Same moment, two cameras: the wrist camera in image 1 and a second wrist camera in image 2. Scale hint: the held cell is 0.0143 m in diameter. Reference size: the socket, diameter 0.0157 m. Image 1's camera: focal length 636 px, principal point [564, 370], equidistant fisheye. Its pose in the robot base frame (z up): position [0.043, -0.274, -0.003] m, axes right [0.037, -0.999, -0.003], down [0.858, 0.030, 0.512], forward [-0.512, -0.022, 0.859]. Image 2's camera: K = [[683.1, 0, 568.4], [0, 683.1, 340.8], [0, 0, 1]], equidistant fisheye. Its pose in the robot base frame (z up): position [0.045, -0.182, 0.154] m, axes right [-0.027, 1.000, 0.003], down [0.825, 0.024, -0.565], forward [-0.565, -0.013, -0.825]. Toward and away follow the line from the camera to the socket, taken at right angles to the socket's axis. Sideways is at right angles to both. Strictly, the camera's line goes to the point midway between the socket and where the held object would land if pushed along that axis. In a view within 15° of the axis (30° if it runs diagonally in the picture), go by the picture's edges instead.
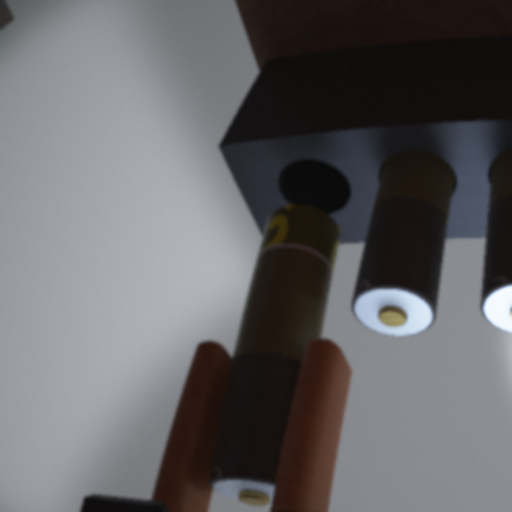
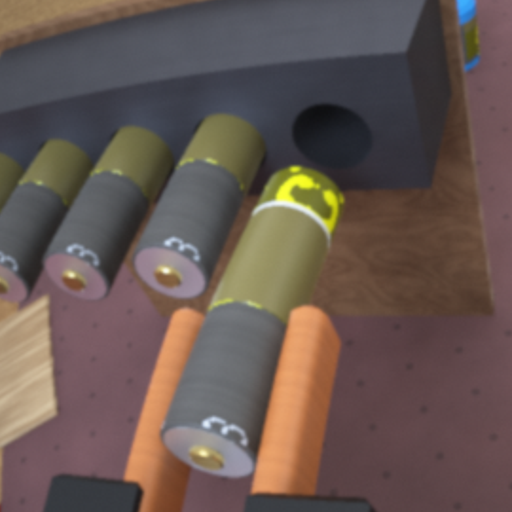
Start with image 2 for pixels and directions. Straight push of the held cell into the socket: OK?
No. Tilt the held cell's tail end 2.9 degrees right and 2.3 degrees away from the camera, pivoting on its leading end. Move the held cell 0.6 mm right and 3.0 mm towards the camera. Then push it straight in.
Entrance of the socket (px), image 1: [314, 188]
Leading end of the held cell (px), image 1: [303, 228]
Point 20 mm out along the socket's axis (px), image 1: [289, 263]
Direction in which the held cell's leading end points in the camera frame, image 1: [-0.04, -0.89, 0.46]
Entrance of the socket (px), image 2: [331, 137]
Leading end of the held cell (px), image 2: [305, 198]
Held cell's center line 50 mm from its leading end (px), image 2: [208, 453]
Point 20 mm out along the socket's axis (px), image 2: [303, 214]
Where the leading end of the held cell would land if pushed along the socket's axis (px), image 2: [324, 147]
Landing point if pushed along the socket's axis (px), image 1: [320, 178]

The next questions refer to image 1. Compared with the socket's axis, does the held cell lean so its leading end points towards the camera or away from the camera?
Towards

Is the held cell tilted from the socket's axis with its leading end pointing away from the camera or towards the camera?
Towards

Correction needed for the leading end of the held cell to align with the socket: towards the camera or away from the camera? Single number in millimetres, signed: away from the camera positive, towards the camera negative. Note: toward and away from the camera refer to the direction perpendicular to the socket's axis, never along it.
+3.0

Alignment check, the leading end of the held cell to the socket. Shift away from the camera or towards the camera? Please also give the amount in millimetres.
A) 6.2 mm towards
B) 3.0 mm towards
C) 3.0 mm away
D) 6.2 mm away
C
